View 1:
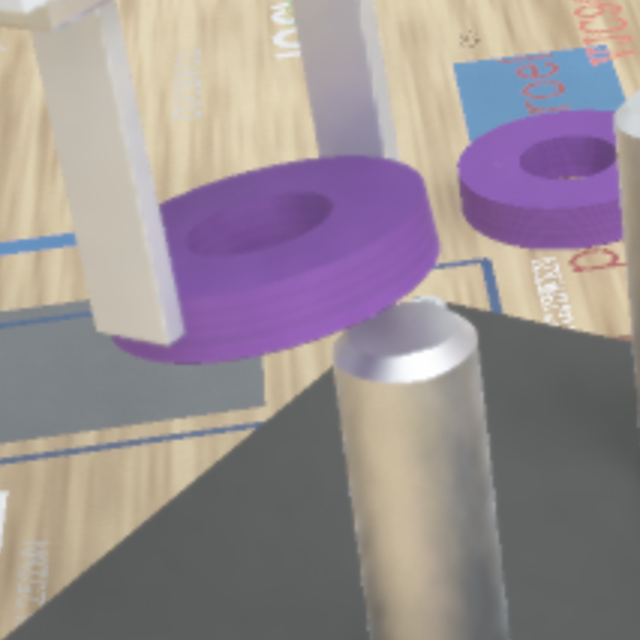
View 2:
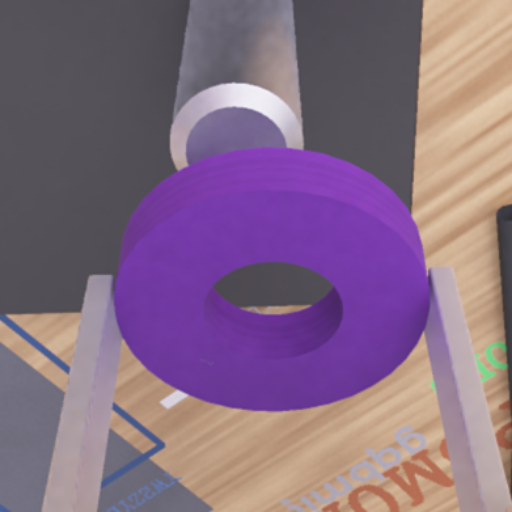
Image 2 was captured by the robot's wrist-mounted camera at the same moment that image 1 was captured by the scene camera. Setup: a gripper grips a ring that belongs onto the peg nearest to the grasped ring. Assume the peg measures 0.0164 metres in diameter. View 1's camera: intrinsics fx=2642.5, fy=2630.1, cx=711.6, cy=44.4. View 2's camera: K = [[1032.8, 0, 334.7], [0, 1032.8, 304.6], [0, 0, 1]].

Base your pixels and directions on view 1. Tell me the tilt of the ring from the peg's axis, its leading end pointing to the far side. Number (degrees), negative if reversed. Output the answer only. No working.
-7
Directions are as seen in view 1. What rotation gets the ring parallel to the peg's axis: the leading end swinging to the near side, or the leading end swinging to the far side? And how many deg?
7° to the far side
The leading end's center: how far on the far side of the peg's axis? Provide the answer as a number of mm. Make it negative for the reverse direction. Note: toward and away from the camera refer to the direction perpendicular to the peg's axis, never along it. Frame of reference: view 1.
6
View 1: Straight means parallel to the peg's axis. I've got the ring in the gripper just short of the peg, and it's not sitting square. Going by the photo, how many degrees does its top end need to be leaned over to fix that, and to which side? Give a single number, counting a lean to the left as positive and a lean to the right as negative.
-7°
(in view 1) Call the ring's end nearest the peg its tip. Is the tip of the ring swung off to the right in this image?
Yes.
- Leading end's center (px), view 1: (276, 287)
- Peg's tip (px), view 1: (402, 329)
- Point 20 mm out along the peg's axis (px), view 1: (383, 170)
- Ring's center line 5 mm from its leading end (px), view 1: (265, 247)
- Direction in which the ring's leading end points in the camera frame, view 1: [0.20, 0.93, 0.31]
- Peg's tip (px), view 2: (236, 153)
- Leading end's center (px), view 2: (273, 267)
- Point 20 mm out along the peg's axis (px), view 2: (233, 241)
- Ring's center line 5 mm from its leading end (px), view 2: (273, 295)
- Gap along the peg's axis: 5 mm
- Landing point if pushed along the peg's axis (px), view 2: (272, 248)
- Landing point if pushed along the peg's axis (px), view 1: (281, 322)
